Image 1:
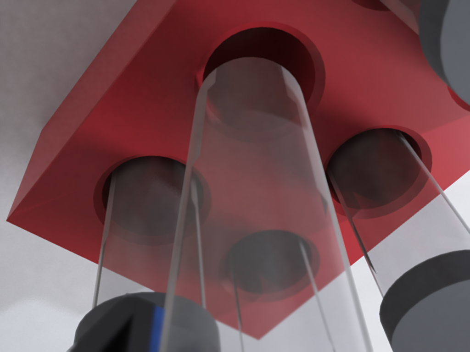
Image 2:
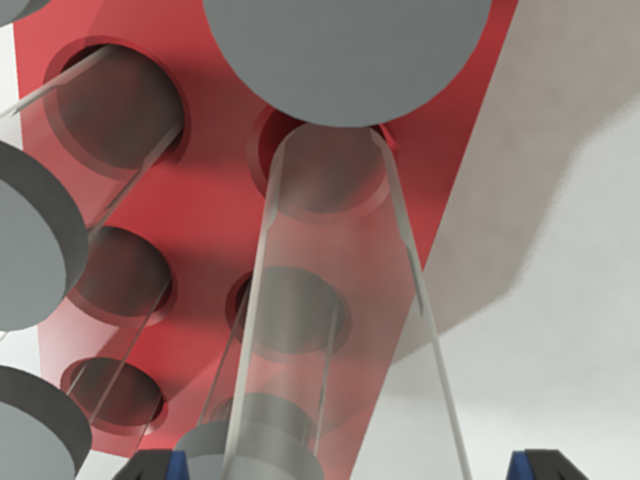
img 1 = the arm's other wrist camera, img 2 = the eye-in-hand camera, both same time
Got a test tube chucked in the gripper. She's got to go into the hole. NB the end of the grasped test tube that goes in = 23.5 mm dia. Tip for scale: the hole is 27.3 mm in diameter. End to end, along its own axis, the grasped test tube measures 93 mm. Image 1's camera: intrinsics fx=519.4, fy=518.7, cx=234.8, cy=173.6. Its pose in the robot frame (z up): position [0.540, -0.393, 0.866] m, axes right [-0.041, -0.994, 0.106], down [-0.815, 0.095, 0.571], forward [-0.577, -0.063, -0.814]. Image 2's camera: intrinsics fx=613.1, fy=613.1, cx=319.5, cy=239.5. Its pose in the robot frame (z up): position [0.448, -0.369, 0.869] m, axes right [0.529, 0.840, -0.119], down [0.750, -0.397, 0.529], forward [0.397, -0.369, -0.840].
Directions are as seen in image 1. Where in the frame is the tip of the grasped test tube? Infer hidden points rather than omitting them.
(249, 107)
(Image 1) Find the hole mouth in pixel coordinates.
(260, 86)
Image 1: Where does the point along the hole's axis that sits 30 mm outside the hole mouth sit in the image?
(283, 155)
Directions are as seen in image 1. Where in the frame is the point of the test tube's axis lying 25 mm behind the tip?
(253, 165)
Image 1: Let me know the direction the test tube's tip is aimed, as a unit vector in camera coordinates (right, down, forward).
[0.00, -0.53, 0.85]
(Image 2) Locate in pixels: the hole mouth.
(321, 160)
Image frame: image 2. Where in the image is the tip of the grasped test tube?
(333, 174)
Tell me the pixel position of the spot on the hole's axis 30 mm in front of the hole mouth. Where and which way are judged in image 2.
(299, 237)
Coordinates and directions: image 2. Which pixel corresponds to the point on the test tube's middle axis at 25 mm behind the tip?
(335, 246)
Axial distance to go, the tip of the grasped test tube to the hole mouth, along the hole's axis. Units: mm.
10 mm
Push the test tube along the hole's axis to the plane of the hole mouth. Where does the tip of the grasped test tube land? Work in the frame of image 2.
(338, 152)
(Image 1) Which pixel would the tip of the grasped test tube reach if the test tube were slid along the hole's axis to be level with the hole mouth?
(244, 86)
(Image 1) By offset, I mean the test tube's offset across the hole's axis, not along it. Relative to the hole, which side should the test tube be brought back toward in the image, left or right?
Right
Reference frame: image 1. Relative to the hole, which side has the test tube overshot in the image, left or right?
Left
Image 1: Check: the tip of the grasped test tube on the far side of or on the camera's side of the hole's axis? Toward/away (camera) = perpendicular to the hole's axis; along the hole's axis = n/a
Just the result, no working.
camera's side
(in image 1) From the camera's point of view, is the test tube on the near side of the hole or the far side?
The near side.
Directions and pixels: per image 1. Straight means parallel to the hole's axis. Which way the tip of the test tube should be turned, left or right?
It should be turned to the left.
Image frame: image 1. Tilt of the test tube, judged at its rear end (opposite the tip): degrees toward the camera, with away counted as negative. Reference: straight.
5°
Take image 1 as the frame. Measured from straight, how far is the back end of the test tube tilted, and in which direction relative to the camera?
5°, toward the camera
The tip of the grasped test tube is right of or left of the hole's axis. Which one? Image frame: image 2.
right
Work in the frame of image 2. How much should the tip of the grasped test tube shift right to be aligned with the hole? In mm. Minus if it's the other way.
-3
